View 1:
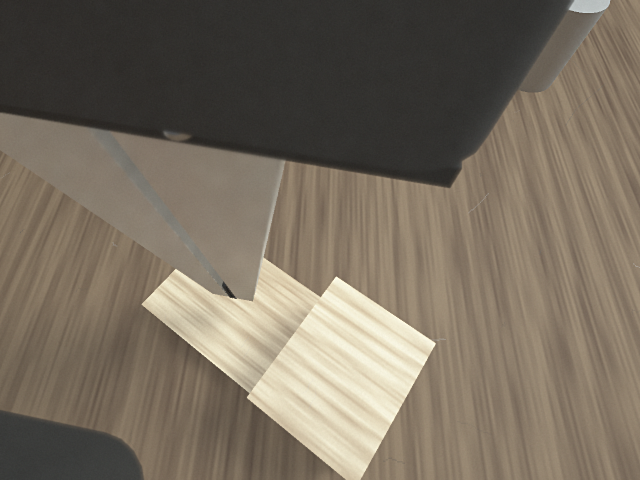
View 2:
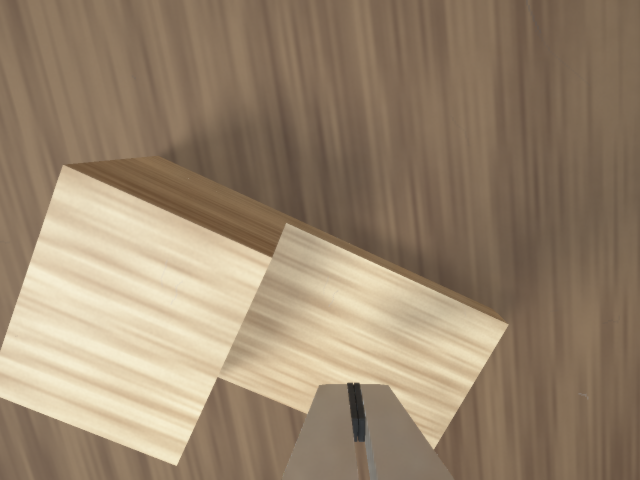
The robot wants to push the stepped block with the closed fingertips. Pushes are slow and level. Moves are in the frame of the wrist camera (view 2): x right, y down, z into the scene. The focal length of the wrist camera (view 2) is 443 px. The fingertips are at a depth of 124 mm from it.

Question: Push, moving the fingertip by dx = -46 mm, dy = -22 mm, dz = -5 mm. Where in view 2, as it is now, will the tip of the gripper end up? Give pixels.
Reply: (184, 316)

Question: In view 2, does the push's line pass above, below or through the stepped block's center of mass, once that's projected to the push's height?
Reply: Through it

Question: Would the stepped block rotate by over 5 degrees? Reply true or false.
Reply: false
